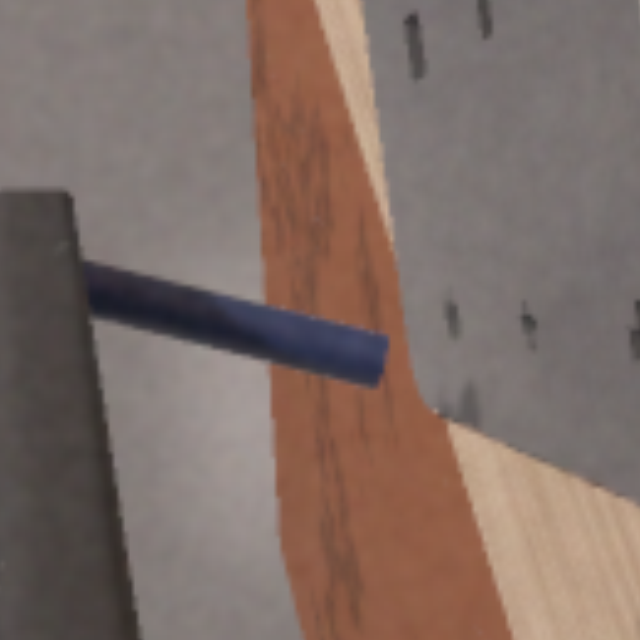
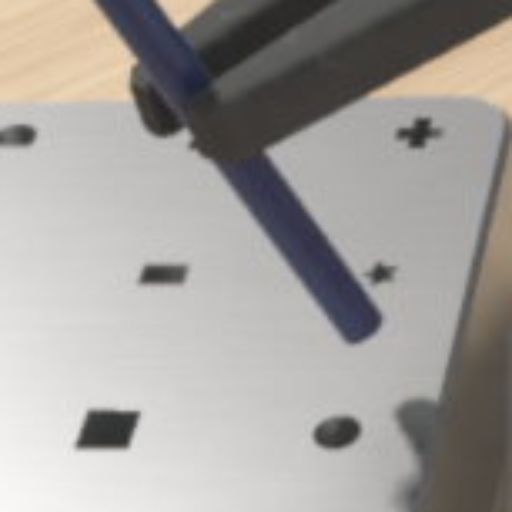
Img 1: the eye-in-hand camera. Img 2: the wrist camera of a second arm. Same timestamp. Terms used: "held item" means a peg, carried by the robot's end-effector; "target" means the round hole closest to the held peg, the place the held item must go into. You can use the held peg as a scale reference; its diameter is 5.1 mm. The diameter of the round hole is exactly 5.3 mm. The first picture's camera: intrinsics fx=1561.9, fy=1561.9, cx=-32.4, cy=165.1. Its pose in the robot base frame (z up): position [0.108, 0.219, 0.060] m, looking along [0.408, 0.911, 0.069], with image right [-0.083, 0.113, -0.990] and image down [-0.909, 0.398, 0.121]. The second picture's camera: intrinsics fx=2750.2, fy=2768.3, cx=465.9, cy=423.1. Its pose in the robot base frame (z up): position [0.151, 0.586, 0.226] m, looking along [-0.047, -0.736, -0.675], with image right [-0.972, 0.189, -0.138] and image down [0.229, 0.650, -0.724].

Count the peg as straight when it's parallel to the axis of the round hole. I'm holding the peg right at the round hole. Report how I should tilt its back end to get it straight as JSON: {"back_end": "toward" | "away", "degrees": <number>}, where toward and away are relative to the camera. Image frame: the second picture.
{"back_end": "toward", "degrees": 5.7}
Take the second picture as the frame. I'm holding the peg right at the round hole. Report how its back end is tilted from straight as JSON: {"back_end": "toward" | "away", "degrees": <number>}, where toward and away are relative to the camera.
{"back_end": "away", "degrees": 5.7}
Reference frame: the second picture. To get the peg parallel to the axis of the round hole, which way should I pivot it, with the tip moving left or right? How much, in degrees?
left, 20.0 degrees
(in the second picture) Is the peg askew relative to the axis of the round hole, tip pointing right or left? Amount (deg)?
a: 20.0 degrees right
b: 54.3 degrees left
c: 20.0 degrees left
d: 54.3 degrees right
a
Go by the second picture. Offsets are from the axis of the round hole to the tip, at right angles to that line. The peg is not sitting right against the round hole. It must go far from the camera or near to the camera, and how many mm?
Near to the camera, by 6 mm.
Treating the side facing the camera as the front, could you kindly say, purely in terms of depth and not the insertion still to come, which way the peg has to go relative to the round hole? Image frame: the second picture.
Toward the front
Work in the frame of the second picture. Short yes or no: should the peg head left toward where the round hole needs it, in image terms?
Yes
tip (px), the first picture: (380, 362)
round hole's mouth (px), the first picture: (452, 316)
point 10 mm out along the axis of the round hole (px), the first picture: (346, 328)
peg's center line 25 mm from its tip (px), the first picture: (111, 294)
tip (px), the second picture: (363, 327)
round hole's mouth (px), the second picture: (337, 432)
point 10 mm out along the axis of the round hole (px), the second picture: (321, 363)
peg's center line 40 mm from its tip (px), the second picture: (160, 50)
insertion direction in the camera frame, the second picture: [0.14, 0.72, 0.68]
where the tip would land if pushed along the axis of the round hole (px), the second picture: (375, 385)
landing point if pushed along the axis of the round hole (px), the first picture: (475, 351)
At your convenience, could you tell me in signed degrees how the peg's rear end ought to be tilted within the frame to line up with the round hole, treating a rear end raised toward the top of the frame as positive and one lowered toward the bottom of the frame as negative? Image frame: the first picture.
-20.8°
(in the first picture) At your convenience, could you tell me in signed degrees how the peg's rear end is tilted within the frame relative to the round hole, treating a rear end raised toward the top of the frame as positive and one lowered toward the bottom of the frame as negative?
+20.8°
